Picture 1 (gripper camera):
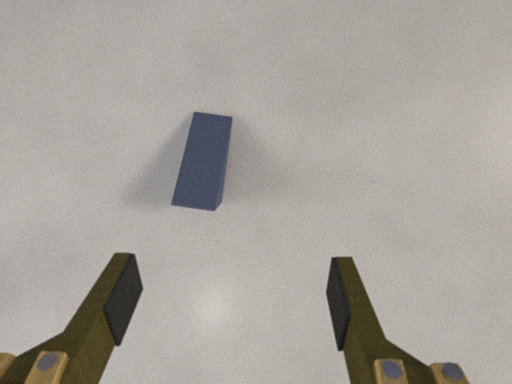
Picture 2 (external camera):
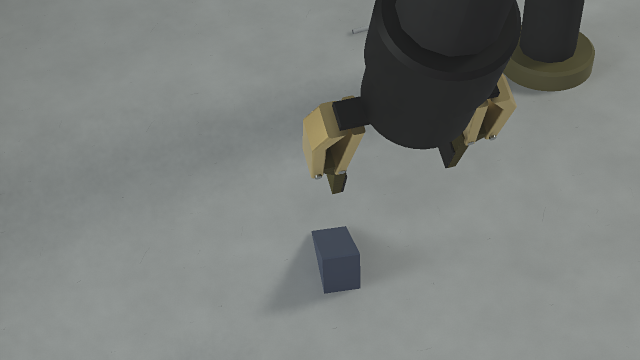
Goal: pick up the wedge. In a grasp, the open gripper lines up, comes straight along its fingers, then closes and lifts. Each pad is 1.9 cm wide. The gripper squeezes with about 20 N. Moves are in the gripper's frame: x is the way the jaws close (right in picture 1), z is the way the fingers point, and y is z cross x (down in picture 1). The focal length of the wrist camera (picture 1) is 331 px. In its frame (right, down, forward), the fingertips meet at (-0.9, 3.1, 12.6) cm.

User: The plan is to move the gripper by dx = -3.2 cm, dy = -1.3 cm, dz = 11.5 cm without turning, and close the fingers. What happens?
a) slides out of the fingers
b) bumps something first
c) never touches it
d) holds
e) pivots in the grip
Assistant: c

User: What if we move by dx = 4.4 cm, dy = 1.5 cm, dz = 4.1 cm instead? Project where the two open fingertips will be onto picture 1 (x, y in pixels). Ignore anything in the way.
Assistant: (256, 236) and (398, 238)

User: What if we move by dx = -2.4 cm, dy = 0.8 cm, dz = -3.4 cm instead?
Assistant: (32, 366) and (264, 372)
